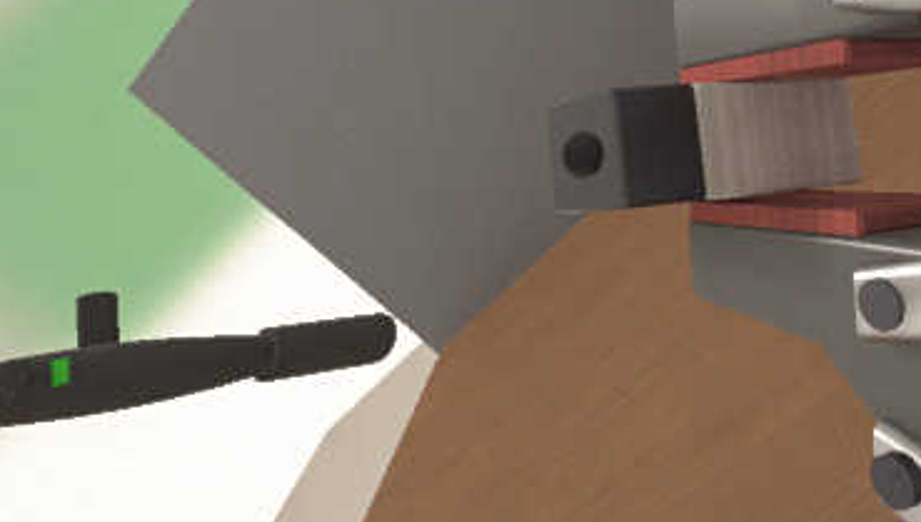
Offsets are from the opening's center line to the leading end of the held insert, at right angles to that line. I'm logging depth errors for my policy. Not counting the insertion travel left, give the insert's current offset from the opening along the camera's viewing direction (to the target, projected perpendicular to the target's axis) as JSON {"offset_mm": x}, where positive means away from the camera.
{"offset_mm": 5.5}

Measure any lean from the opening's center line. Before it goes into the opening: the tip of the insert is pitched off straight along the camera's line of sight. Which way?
Away from the lens

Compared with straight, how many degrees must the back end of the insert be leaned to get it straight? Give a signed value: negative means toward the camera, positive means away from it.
+12°

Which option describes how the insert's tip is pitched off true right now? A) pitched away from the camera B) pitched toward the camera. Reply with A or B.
A

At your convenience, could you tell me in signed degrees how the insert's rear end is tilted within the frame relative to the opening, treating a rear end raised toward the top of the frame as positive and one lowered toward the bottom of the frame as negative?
+2°

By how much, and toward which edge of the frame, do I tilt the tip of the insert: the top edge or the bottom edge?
2° toward the top edge

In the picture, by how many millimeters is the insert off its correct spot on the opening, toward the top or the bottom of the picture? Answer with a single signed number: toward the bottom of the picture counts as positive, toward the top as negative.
+17.3 mm

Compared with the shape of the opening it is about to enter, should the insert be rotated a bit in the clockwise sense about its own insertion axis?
Yes
